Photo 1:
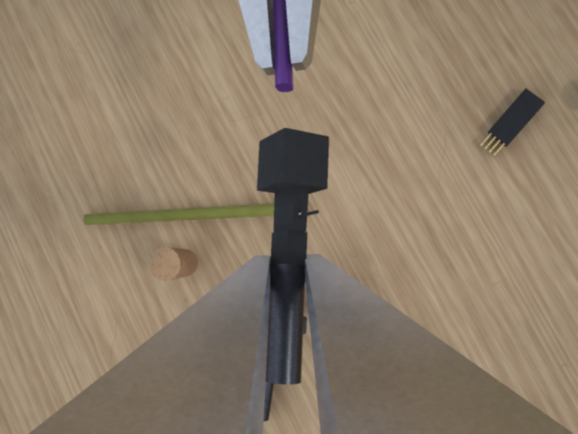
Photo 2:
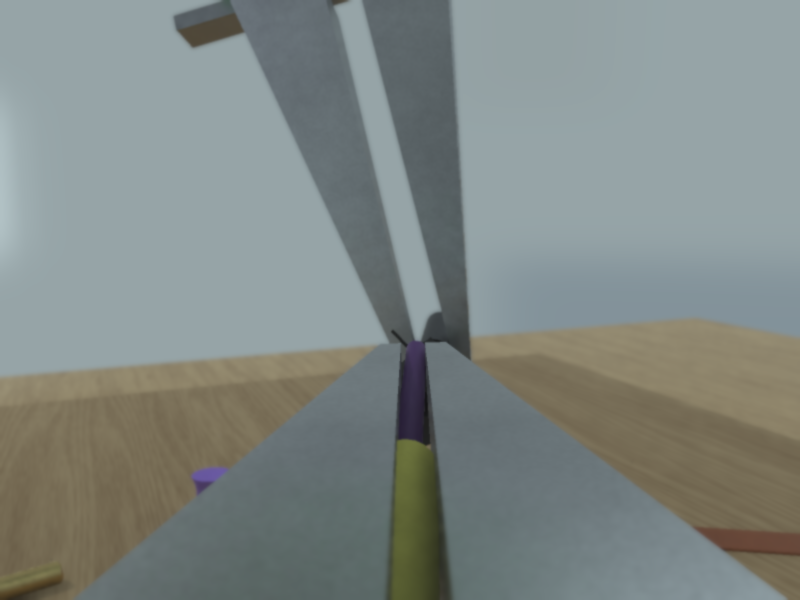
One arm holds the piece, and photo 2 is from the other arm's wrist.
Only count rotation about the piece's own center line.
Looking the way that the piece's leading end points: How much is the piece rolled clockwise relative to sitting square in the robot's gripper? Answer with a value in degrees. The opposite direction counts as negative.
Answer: +28
